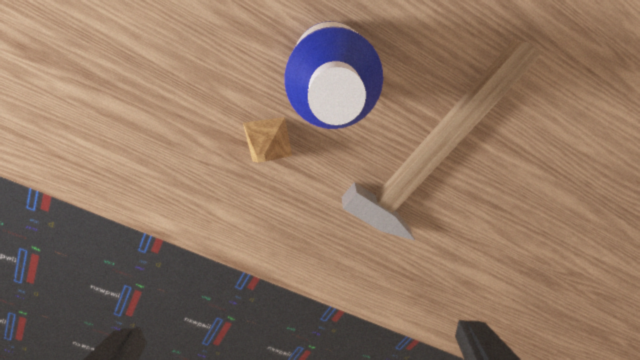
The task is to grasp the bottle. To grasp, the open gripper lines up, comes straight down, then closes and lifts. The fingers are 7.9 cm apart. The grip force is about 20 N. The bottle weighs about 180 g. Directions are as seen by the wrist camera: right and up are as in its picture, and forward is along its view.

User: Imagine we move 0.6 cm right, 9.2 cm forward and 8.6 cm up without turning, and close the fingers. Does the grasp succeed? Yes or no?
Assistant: Yes
